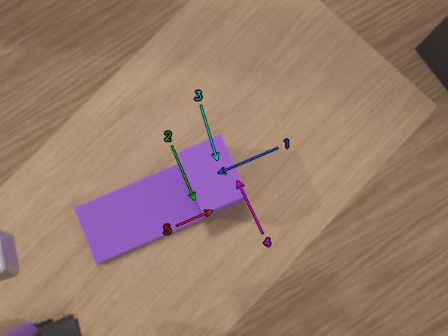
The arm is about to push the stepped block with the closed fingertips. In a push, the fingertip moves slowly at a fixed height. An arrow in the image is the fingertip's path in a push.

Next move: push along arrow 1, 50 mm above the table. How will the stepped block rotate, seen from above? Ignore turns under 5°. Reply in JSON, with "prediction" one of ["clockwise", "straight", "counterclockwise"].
{"prediction": "straight"}

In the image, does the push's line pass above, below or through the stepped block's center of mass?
Through it

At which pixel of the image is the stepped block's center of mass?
(189, 189)

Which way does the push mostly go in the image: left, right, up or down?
left

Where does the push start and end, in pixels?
From (277, 148) to (219, 172)
